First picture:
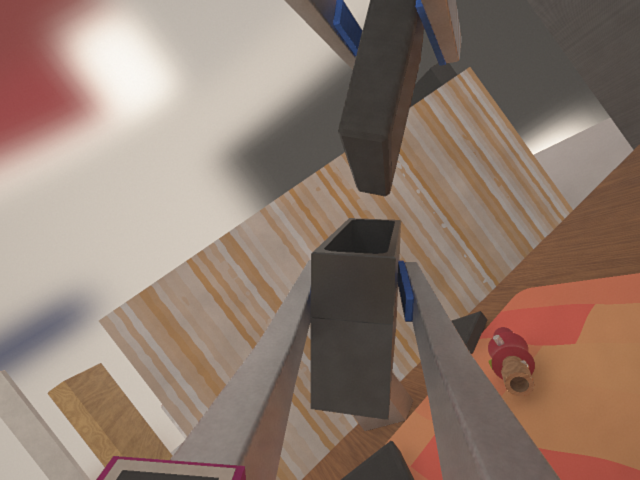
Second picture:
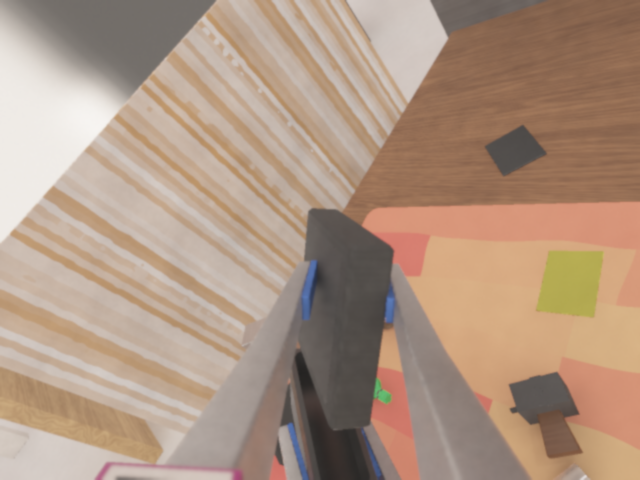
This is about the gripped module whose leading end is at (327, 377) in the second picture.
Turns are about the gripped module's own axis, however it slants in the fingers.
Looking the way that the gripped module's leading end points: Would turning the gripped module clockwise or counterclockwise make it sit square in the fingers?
clockwise
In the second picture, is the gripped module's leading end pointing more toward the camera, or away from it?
away
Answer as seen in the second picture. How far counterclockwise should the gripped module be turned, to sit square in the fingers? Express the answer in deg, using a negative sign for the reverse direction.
-18
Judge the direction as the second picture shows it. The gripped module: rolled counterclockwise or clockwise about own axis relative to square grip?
counterclockwise
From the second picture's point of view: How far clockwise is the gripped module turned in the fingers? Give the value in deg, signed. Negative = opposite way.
-18
